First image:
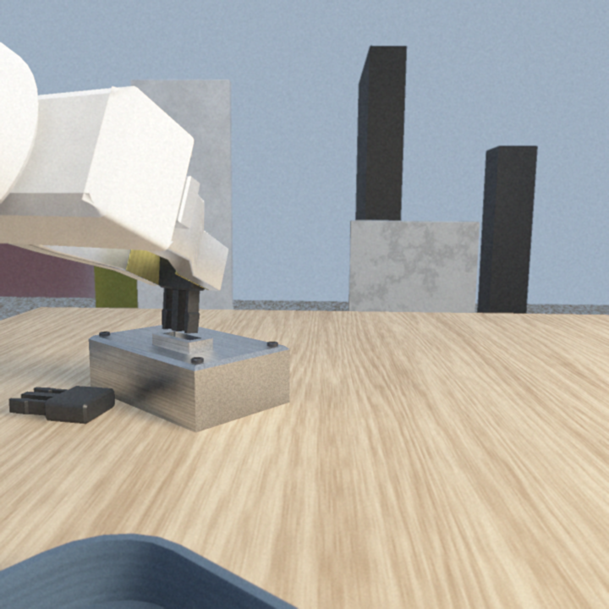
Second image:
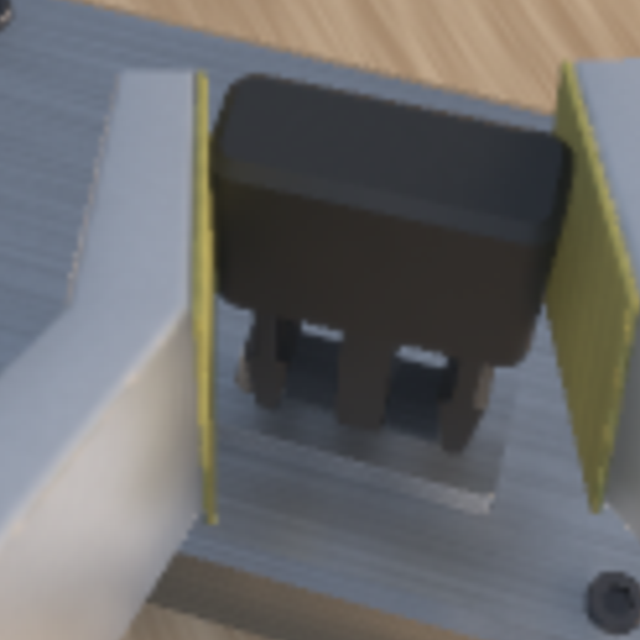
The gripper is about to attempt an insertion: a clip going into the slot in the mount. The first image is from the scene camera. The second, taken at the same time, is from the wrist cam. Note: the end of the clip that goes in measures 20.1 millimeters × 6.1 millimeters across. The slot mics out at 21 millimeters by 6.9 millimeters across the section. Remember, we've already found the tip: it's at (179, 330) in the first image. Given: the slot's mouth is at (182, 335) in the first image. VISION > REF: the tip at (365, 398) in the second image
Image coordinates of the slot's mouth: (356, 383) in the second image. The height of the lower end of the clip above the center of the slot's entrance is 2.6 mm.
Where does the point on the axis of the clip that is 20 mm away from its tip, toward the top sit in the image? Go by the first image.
(181, 285)

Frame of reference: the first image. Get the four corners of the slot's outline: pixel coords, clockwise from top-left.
(161, 333), (174, 331), (203, 338), (189, 340)

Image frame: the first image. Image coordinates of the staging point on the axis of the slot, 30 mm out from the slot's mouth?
(180, 267)

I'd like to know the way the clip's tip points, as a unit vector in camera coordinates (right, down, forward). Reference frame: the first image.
[-0.06, 1.00, 0.06]

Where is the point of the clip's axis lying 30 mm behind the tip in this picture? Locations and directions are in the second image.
(385, 206)

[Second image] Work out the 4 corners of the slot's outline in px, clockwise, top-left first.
(253, 317), (481, 378), (464, 452), (231, 388)

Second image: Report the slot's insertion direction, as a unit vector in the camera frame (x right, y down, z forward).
[0.01, 0.48, 0.88]

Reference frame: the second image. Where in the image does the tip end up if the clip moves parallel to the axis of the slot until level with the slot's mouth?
(364, 409)

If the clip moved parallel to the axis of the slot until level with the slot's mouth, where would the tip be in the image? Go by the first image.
(179, 336)

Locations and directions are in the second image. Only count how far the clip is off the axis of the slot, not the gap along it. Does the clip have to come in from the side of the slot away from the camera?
No

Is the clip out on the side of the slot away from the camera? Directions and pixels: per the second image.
No

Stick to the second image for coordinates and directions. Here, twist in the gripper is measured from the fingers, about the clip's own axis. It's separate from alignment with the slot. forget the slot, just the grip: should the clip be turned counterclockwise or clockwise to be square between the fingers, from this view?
counterclockwise

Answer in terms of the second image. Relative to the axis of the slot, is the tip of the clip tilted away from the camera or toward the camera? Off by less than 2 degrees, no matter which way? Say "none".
toward

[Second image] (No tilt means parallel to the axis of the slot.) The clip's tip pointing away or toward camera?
toward

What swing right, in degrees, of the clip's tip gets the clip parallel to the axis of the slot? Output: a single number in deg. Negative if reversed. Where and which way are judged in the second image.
-1

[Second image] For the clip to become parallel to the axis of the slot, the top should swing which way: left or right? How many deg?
right, 1 degree

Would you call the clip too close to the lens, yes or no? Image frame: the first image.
Yes

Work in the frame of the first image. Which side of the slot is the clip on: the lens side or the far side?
the lens side
